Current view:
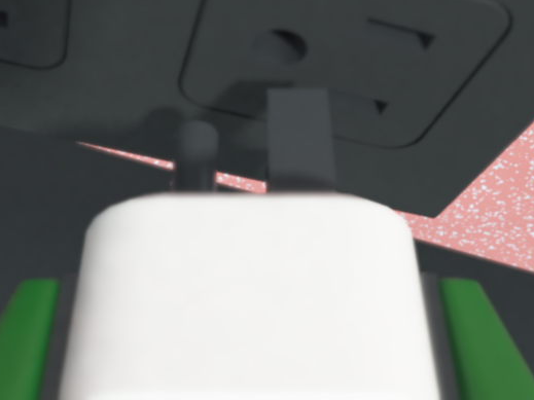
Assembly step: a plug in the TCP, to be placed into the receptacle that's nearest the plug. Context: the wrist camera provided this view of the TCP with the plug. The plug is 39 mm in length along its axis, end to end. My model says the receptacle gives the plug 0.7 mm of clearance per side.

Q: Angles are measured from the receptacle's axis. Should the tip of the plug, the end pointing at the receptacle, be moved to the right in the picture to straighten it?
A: Yes
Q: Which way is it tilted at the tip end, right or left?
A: left
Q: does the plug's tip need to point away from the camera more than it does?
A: no
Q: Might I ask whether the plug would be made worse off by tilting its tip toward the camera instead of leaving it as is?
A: No
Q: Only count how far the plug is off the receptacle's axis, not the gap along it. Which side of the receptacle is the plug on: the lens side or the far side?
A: the far side
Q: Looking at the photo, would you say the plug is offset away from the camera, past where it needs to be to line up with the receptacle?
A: Yes
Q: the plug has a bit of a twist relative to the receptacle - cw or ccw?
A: ccw
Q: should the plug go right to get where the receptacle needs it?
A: yes
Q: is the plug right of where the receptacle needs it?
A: no
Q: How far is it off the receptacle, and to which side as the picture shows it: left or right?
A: 8.4 mm to the left
